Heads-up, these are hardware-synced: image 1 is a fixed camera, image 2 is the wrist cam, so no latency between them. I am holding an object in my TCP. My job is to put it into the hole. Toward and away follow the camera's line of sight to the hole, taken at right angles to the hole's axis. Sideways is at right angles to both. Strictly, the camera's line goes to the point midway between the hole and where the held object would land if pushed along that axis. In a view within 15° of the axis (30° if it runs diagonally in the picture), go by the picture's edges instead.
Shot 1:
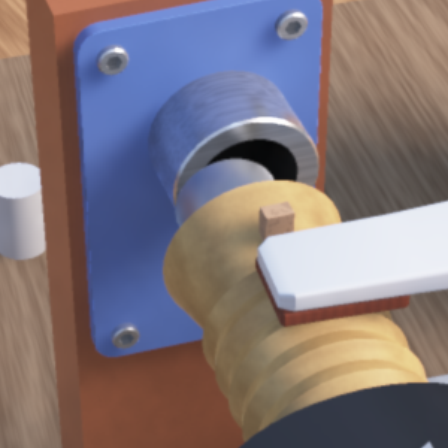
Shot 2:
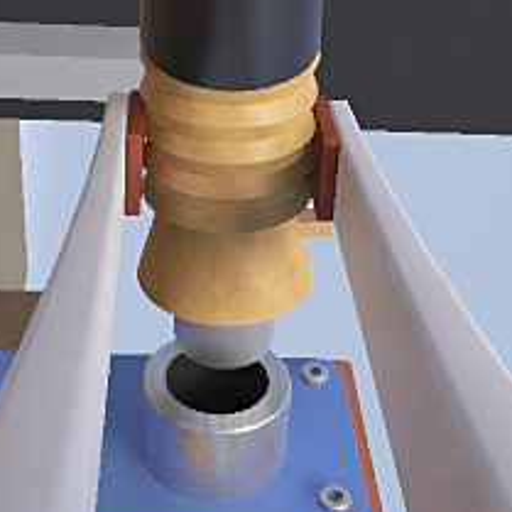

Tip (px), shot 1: [223, 197]
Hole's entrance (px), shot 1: [247, 181]
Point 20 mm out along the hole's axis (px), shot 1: [292, 259]
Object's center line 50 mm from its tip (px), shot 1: [345, 429]
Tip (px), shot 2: [224, 337]
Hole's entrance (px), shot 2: [217, 378]
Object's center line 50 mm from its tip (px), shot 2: [229, 62]
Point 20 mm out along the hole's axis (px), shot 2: [223, 276]
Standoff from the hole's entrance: 4.0 mm
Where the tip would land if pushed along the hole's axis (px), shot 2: [222, 356]
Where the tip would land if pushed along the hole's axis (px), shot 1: [215, 182]
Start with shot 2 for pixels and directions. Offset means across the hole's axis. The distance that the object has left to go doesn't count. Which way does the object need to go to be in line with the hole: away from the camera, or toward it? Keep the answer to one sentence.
It needs to go toward the camera.
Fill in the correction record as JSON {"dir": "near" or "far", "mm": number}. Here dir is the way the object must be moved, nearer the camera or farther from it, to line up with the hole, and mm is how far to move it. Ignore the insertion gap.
{"dir": "near", "mm": 5.4}
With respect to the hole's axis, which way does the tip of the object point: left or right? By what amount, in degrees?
Right, 2°
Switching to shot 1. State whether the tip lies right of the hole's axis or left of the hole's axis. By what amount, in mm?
Left, 4.5 mm
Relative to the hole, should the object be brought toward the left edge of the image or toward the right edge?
It should be brought toward the right edge.
